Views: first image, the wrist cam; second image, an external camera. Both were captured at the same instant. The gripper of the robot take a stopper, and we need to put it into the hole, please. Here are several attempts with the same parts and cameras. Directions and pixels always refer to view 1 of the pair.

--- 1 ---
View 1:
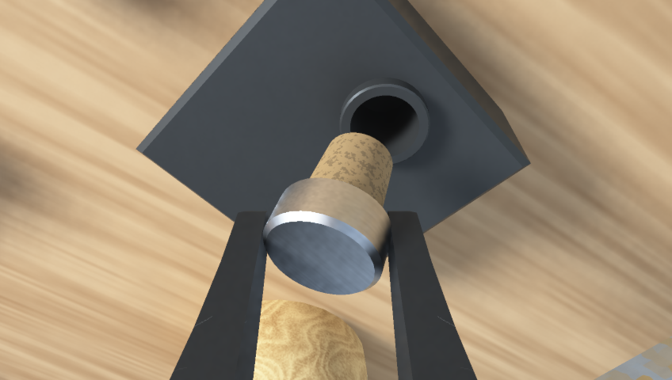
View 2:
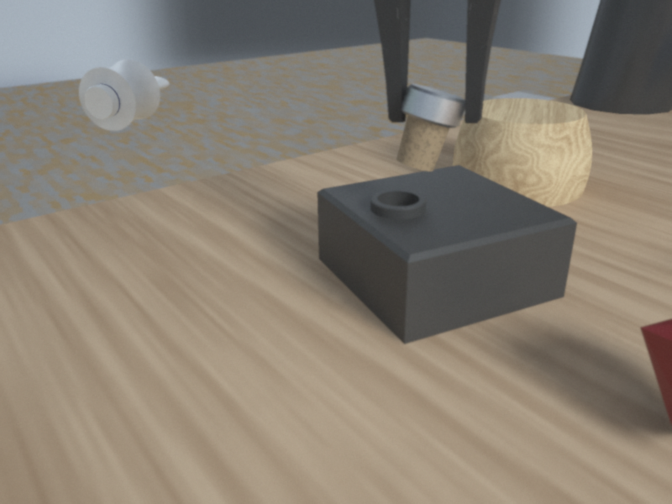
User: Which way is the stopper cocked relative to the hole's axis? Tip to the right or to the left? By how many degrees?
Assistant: right, 14°

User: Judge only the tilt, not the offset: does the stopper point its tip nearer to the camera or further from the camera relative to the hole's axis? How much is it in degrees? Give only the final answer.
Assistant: nearer, 10°

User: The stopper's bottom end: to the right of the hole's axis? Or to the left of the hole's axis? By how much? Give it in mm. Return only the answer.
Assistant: left, 5.1 mm

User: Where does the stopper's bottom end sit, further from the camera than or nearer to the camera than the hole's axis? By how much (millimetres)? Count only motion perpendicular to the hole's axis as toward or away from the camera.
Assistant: further, 0.5 mm
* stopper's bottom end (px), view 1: (359, 160)
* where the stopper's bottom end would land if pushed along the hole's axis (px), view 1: (360, 130)
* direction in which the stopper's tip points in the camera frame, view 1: [0.29, -0.68, 0.68]

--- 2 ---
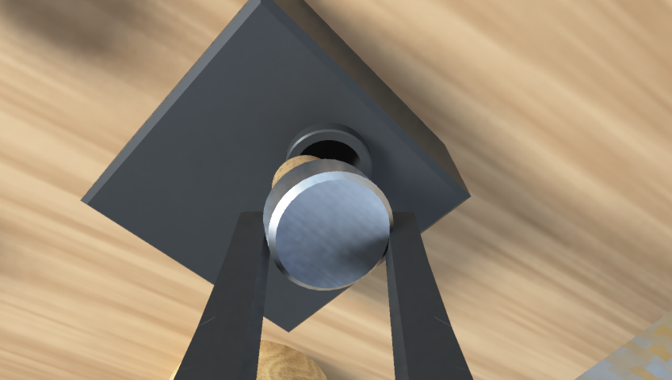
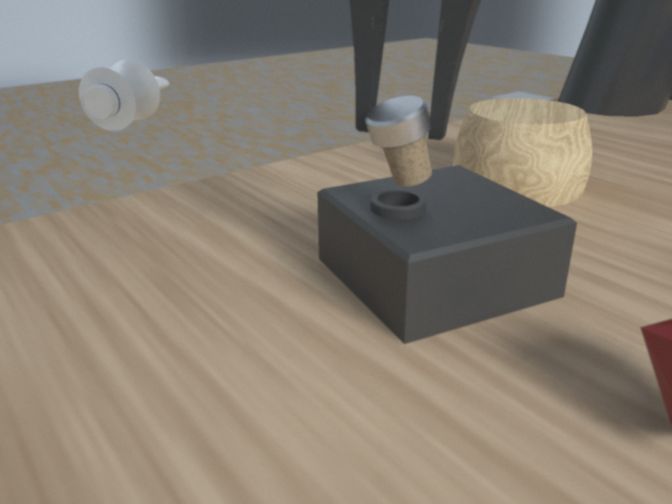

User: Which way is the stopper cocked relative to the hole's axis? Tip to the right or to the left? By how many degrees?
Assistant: left, 12°

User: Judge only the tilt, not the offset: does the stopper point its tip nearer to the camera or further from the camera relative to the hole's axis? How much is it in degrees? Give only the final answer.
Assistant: further, 14°

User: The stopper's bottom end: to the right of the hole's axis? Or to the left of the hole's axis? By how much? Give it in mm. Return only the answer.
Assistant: left, 5.1 mm

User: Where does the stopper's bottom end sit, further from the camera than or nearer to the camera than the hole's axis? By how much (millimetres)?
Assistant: nearer, 1.3 mm
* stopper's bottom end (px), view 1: (304, 186)
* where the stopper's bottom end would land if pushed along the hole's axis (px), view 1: (305, 164)
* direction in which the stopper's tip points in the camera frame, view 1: [-0.25, -0.31, 0.92]

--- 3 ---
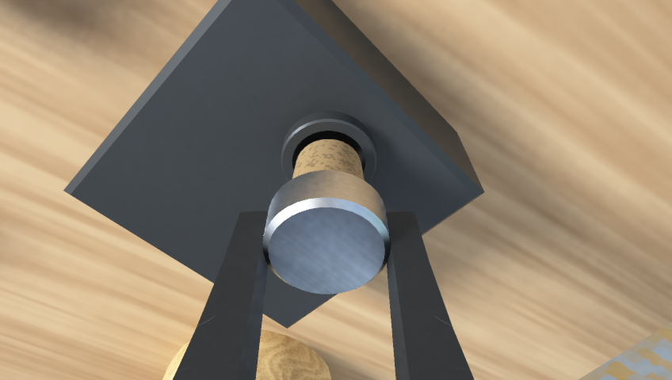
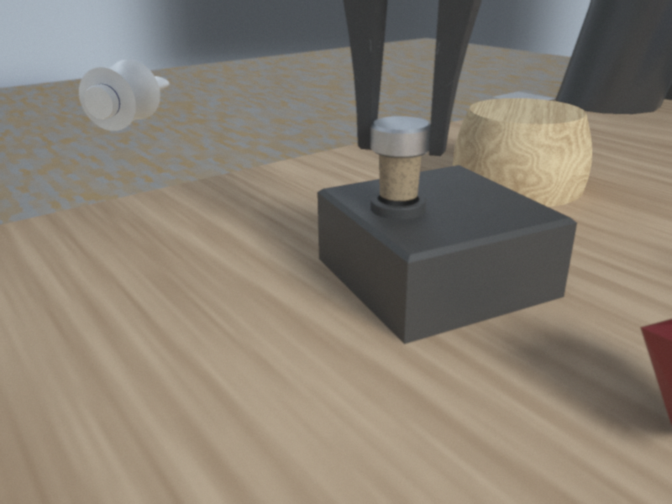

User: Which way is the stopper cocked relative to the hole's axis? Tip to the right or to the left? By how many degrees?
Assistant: 0°

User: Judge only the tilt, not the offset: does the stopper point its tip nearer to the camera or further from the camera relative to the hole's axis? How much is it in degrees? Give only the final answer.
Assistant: 0°

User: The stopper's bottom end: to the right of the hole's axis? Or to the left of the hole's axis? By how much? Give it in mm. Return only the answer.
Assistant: 0.0 mm

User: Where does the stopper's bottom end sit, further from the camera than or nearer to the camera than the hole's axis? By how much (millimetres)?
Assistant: 0.0 mm
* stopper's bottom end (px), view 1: (328, 168)
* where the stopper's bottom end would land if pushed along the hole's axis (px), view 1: (328, 163)
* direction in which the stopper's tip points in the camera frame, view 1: [0.00, -0.57, 0.82]
